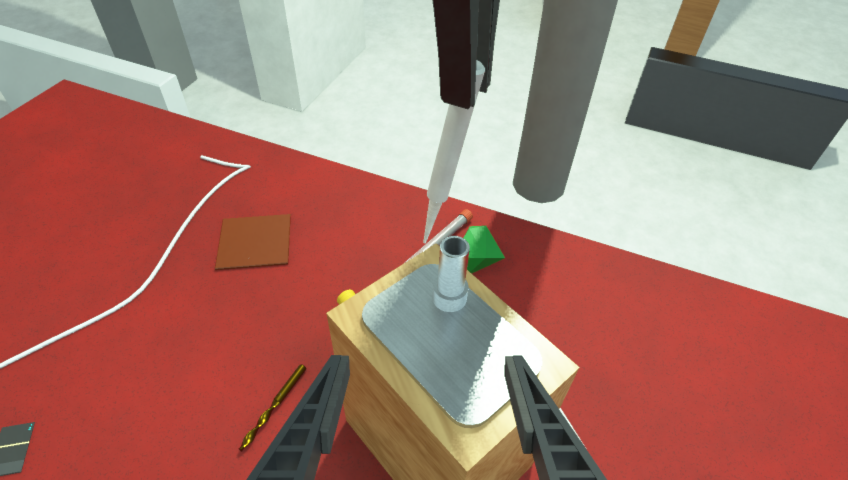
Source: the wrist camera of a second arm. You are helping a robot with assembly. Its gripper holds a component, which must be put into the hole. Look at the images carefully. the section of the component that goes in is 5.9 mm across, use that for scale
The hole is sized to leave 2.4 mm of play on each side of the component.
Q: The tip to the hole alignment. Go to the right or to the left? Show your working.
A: Tip at [424, 242], hole at [454, 246]
Gap along the axis ≈ 5.7 mm
Pushed straight in, it lands at [424, 250]
Its miss has a component of 30.2 px to the left
Scale that way ≈ 2.18 px/mm
Offset = 30.2 / 2.18 = 13.9 mm
So: Right
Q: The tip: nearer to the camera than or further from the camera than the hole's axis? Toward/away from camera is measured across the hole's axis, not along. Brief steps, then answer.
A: Tip at [424, 242], hole at [454, 246]
Gap along the axis ≈ 5.7 mm
Pushed straight in, it lands at [424, 250]
Its miss has a component of 6.4 px nearer to the camera
Scale that way ≈ 1.64 px/mm
Offset = 6.4 / 1.64 = 3.9 mm
So: Nearer
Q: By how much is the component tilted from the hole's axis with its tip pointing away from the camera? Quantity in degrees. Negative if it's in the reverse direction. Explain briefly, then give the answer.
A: Tip at [424, 242]
50 mm back along its center line: [447, 158]
If it were straight, that would be at [428, 154]
The difference has a component of 1.2 px nearer to the camera
At about 1.69 px/mm, that's 1.2 / 1.69 = 0.7 mm
Its rear end leans asin(0.7 / 50) = 1° that way, so its tip points further from the camera
So: 1
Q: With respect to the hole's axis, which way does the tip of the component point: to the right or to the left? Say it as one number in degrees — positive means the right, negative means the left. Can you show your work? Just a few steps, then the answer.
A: Tip at [424, 242]
50 mm back along its center line: [447, 158]
If it were straight, that would be at [428, 154]
The difference has a component of 19.2 px to the right
At about 2.63 px/mm, that's 19.2 / 2.63 = 7.3 mm
Its rear end leans asin(7.3 / 50) = 8° that way, so its tip points to the left
So: -8
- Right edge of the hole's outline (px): [466, 247]
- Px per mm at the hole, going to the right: 2.2
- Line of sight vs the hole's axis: 42°
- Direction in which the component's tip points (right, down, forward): [-0.18, 0.64, 0.75]
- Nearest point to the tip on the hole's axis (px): [455, 238]
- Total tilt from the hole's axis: 8°
